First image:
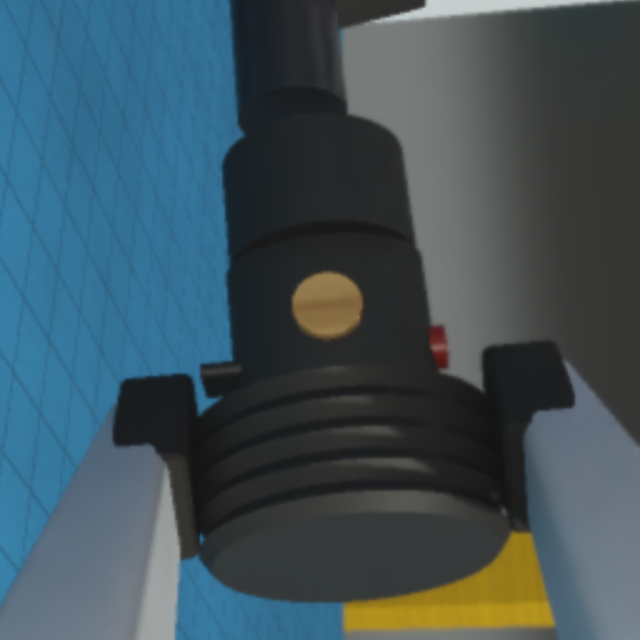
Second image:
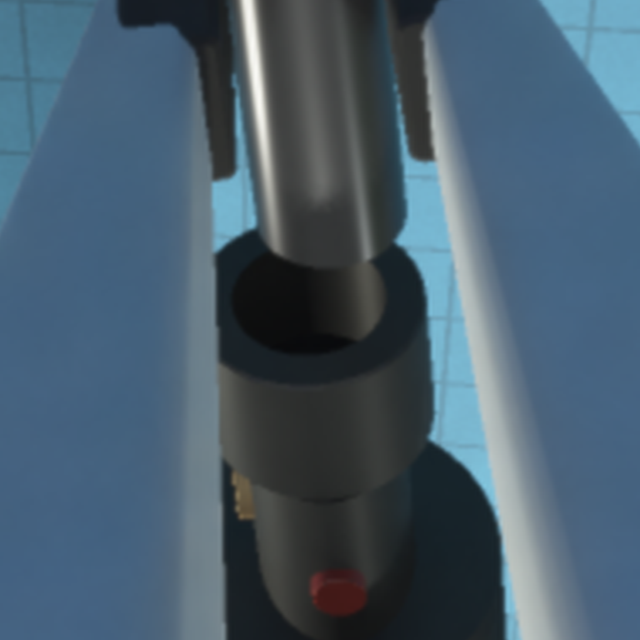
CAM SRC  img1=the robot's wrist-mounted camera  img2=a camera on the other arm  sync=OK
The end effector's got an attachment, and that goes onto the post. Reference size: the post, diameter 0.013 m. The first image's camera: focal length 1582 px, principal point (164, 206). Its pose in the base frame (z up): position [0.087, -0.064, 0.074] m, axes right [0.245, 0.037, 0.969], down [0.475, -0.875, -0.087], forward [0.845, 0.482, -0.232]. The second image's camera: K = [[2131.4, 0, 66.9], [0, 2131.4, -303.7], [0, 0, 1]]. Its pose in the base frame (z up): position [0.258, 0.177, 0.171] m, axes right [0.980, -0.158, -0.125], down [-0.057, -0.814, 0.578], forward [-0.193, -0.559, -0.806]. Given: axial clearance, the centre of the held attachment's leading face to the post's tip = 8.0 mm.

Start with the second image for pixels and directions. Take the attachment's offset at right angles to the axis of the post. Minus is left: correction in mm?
2.9 mm
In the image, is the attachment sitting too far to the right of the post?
No
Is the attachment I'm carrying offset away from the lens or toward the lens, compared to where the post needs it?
It's offset toward the lens.
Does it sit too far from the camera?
No.
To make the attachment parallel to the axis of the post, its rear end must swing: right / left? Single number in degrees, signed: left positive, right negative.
-1
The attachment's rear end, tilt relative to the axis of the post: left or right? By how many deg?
left, 1°
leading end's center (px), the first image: (311, 161)
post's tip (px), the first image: (292, 117)
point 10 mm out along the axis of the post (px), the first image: (299, 190)
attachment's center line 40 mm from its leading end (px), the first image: (348, 497)
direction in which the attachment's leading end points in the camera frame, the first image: [-0.05, -0.86, 0.51]
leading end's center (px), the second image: (307, 296)
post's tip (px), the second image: (331, 211)
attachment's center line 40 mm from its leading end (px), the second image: (342, 597)
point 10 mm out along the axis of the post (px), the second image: (340, 294)
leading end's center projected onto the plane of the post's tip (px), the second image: (299, 229)
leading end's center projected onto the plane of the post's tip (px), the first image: (306, 102)
